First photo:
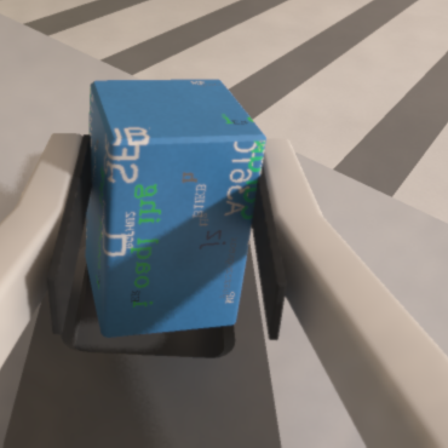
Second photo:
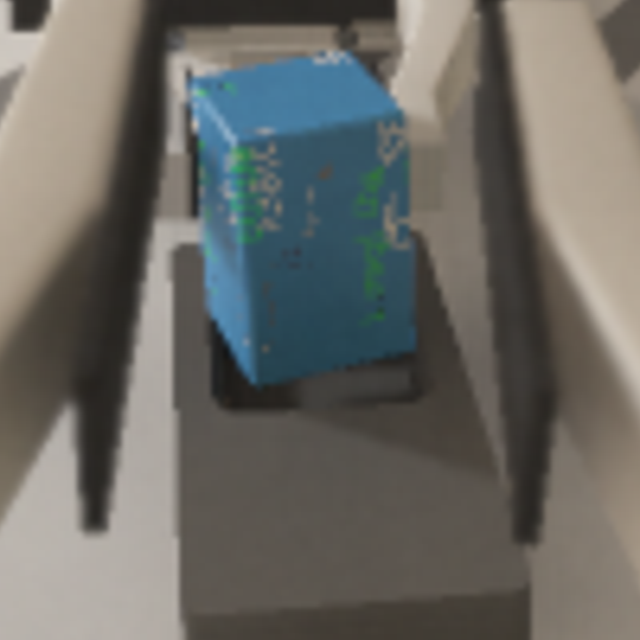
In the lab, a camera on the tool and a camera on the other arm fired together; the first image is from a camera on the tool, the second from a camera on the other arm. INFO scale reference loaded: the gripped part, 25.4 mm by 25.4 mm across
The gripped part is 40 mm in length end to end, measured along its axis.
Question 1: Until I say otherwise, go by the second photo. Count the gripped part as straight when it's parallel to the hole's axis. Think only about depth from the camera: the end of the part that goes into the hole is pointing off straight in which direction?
Away from the camera
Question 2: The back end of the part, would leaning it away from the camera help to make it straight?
Yes
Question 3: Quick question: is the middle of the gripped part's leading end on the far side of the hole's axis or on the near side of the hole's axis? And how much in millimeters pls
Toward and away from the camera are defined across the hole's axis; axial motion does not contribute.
1.5 mm to the far side
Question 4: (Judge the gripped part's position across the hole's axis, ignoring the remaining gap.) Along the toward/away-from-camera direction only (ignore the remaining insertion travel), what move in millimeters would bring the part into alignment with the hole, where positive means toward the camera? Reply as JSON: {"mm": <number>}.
{"mm": 1.5}
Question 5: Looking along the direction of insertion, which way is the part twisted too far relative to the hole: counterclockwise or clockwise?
counterclockwise
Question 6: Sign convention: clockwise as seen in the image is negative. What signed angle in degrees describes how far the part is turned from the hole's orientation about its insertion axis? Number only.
14
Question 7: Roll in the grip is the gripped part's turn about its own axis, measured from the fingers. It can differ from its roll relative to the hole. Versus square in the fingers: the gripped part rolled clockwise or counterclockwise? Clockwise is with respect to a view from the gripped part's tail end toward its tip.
Counterclockwise
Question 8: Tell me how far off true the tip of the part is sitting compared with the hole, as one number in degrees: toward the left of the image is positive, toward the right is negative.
-2°
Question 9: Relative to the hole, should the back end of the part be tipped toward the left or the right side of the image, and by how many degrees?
Toward the right side, 2 degrees
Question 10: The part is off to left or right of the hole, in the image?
Left
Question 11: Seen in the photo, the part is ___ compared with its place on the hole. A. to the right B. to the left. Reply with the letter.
B
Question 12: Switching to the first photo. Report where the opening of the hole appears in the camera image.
(150, 294)
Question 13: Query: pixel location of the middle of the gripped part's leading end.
(156, 289)
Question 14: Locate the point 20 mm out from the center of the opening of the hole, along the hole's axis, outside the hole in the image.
(154, 212)
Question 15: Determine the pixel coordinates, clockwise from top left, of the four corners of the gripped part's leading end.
(88, 257), (198, 249), (232, 324), (105, 338)
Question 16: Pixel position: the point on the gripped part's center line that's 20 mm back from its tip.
(164, 203)
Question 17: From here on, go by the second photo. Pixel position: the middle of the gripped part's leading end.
(309, 329)
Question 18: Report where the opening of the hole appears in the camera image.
(317, 350)
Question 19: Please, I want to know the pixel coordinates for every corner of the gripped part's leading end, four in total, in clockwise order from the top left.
(211, 308), (355, 276), (411, 351), (257, 388)
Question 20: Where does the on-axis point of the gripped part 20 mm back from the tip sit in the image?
(301, 213)
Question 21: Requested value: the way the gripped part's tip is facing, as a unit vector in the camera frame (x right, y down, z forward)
[0.05, 0.92, 0.39]
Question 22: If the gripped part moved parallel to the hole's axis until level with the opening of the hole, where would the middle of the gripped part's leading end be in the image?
(309, 345)
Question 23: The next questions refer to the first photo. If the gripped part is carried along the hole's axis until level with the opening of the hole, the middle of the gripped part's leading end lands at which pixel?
(155, 299)
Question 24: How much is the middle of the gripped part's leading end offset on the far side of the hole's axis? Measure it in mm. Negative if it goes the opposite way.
-1.6
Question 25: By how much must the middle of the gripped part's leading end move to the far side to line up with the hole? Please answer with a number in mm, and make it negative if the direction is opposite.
1.6
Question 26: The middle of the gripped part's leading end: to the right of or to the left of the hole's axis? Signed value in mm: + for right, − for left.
1.1
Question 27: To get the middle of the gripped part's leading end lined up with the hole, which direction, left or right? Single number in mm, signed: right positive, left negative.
-1.1
